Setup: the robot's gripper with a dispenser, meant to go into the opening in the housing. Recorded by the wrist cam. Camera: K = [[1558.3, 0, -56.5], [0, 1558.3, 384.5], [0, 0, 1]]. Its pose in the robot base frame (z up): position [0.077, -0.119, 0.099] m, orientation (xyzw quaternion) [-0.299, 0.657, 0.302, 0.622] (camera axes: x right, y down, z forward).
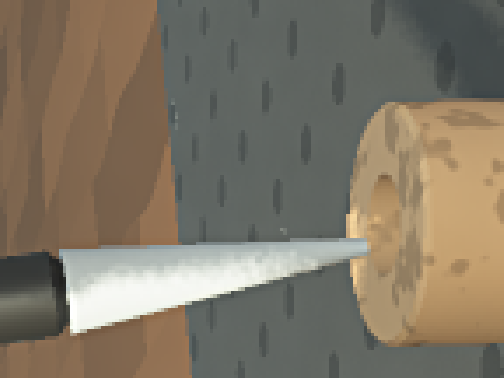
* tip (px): (366, 246)
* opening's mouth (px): (384, 224)
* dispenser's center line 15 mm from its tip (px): (160, 277)
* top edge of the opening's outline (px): (384, 174)
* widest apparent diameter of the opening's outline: 101 px
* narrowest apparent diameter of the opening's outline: 33 px
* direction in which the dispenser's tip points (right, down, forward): [0.99, -0.15, -0.04]
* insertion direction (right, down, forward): [1.00, -0.03, 0.04]
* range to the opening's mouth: 12.1 cm
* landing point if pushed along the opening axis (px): (397, 245)
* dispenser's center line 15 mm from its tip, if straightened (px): (160, 250)
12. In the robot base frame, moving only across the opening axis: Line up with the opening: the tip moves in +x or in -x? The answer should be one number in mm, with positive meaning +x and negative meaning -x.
3
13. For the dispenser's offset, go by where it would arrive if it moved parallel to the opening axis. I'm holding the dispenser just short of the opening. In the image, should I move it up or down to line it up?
up
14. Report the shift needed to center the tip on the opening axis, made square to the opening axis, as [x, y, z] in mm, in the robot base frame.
[3.2, 1.0, 0.0]
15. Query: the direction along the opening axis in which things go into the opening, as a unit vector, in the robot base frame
[0.00, 0.00, -1.00]
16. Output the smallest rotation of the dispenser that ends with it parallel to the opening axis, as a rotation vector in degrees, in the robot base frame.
[8, 2, 0]
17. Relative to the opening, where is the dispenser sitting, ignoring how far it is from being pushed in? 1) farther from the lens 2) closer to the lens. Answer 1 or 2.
2
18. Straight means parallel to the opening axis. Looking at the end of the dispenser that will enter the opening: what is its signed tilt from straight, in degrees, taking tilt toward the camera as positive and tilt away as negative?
4°
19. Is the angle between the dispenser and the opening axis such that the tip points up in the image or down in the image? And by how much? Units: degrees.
7° up
